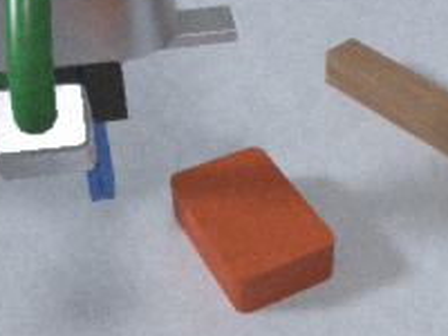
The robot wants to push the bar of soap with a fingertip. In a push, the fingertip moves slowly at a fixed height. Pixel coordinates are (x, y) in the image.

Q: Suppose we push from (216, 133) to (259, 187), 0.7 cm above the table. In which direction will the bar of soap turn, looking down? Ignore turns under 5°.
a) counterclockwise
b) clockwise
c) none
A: b
